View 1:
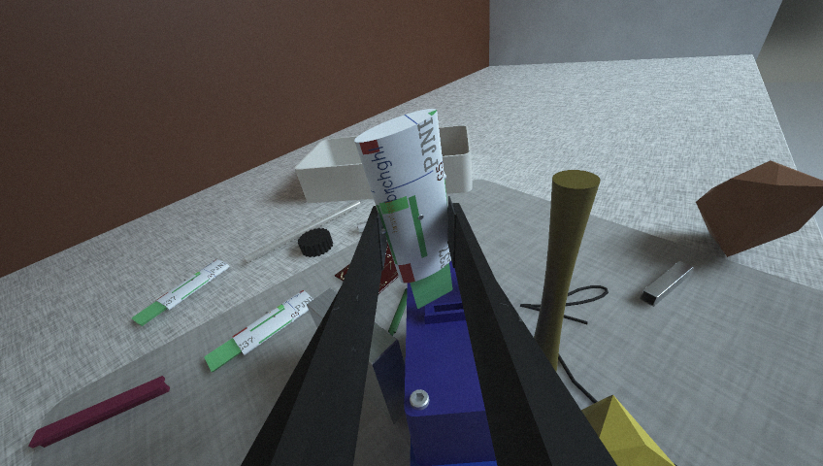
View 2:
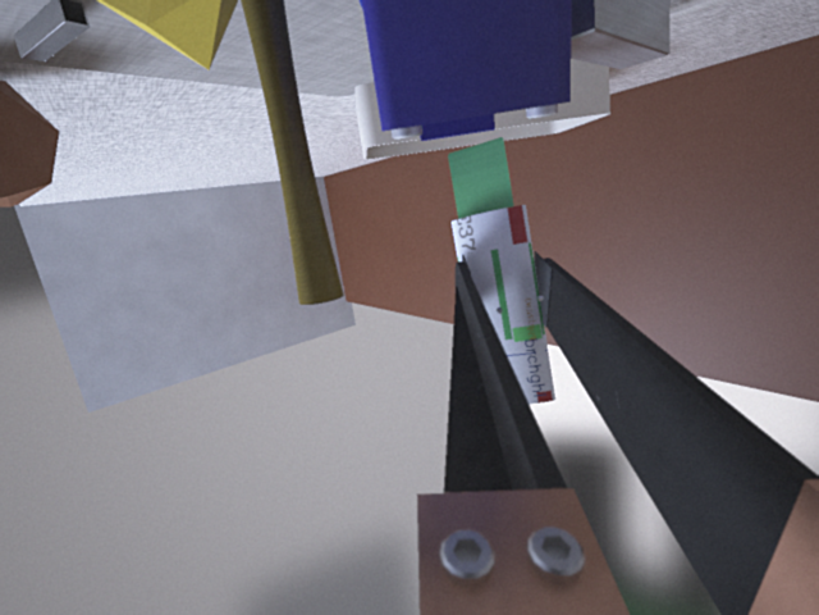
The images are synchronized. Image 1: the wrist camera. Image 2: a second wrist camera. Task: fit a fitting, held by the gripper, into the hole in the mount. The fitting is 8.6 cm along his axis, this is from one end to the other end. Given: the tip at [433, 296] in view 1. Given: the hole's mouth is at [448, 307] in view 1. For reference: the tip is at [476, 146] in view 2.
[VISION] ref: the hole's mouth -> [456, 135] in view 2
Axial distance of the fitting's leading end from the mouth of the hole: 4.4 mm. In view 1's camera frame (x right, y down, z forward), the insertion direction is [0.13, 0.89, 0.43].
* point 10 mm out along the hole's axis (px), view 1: [446, 289]
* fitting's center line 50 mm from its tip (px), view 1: [416, 219]
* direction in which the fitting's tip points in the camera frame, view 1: [0.17, 0.70, 0.70]
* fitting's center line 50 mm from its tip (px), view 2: [500, 296]
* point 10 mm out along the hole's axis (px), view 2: [459, 168]
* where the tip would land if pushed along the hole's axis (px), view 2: [475, 132]
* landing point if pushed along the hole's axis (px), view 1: [434, 304]
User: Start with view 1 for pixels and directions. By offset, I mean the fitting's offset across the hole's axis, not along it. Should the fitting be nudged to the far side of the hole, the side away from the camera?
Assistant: No
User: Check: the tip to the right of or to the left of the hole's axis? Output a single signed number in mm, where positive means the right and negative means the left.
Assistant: -6.4
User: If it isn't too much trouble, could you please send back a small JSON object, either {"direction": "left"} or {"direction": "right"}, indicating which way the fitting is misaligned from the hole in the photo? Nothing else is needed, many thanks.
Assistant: {"direction": "left"}
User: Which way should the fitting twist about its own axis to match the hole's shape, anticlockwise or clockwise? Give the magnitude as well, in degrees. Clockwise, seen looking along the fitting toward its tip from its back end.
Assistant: clockwise, 24°
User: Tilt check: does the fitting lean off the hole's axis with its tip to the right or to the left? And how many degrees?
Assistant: right, 2°
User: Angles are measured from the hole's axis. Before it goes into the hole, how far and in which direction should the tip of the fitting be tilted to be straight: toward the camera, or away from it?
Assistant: 19° toward the camera
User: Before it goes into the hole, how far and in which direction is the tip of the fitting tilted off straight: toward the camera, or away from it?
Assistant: 19° away from the camera
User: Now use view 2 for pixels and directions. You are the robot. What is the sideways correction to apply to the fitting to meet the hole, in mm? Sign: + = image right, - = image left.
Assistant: -5.9 mm
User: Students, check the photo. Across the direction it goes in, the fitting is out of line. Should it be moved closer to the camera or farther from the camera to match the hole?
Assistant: Closer
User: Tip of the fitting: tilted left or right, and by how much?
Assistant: Left by 5°
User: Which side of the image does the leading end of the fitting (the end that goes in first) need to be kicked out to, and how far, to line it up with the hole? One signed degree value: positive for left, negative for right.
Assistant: -5°
